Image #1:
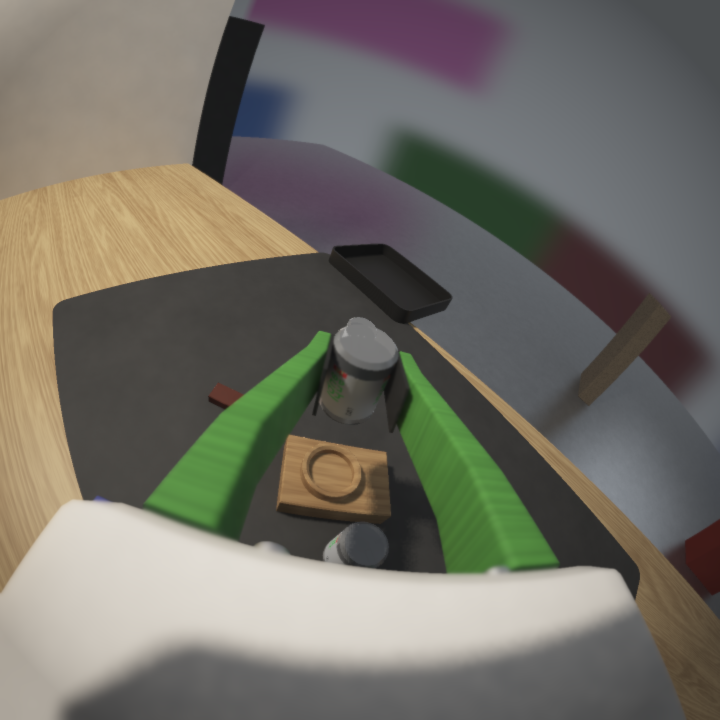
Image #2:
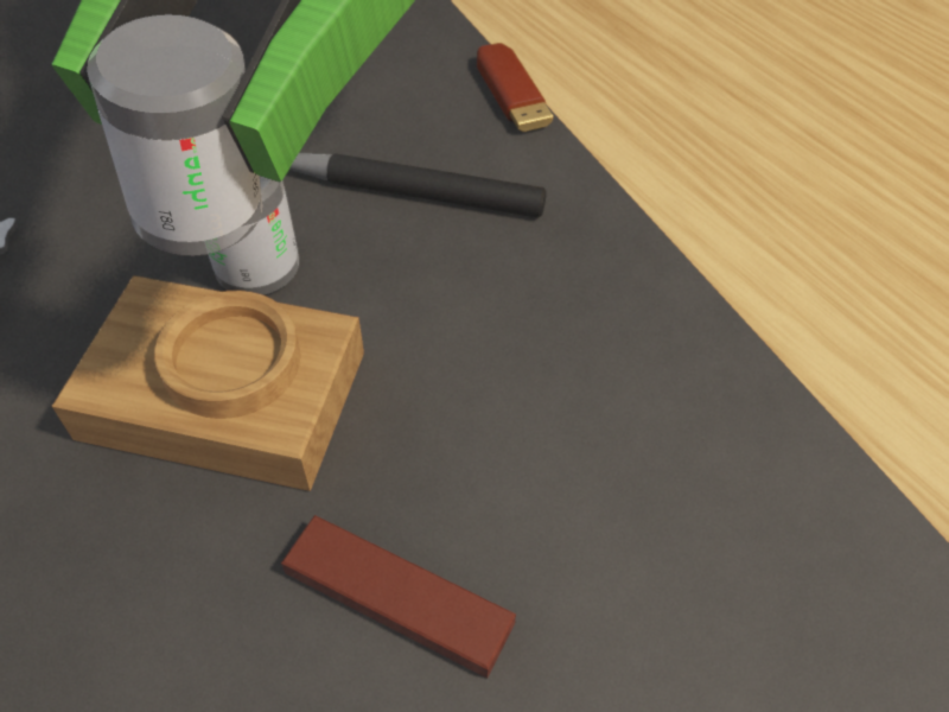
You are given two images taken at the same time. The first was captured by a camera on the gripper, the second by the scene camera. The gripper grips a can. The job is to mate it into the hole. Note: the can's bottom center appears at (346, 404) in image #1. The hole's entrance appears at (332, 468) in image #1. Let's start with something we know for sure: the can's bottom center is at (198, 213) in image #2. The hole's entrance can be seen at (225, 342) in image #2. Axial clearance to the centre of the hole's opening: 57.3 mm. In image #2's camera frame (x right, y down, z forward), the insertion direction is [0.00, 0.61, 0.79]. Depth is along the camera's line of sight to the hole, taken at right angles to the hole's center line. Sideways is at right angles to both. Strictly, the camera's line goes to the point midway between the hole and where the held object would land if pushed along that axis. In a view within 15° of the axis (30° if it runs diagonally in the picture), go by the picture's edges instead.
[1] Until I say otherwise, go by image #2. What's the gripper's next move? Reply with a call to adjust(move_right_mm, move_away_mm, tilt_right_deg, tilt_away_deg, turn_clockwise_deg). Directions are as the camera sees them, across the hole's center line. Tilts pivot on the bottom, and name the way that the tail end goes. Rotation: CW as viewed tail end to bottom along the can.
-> adjust(-3.6, 11.2, -4, 4, 0)
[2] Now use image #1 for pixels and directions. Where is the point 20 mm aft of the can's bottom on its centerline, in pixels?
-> (355, 377)
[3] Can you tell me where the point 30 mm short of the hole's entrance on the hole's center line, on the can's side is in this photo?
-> (347, 445)
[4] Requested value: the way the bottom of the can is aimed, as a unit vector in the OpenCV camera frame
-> [-0.25, 0.71, 0.66]
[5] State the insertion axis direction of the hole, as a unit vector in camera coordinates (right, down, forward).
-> [-0.34, 0.68, 0.65]
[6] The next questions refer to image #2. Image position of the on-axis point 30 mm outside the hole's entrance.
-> (200, 268)
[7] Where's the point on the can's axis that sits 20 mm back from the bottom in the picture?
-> (183, 144)
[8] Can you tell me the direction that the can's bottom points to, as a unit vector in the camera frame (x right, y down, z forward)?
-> [-0.09, 0.58, 0.81]
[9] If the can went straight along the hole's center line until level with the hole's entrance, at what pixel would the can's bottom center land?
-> (248, 368)
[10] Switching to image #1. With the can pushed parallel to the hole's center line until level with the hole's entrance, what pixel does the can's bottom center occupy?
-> (318, 456)
